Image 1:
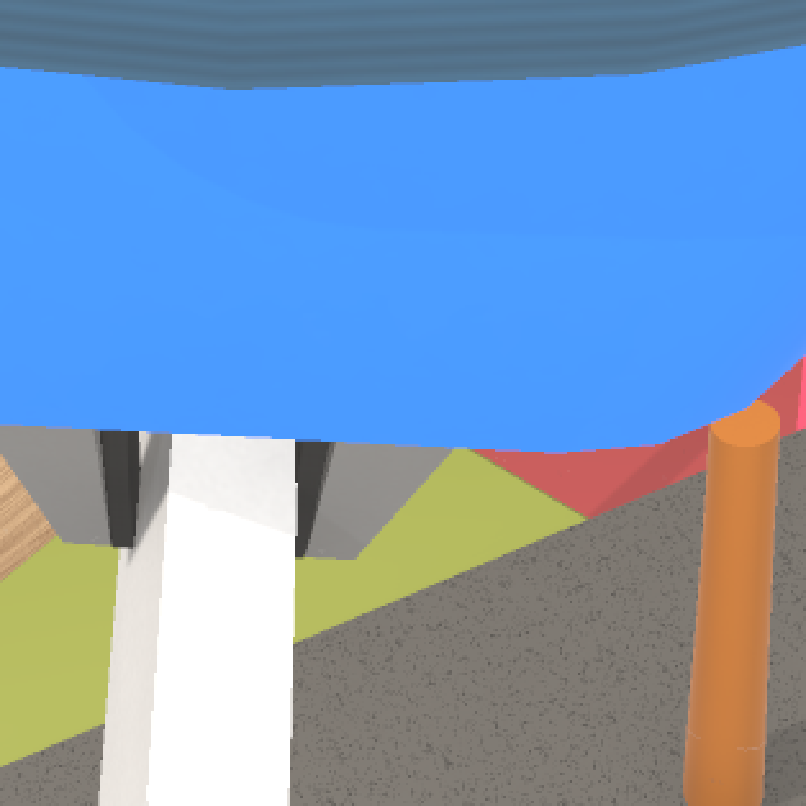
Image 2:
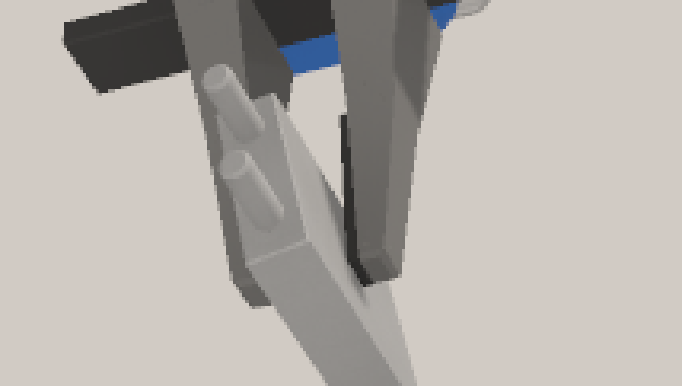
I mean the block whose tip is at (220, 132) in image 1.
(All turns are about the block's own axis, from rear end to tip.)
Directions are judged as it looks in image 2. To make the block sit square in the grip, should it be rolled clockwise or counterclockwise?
Clockwise
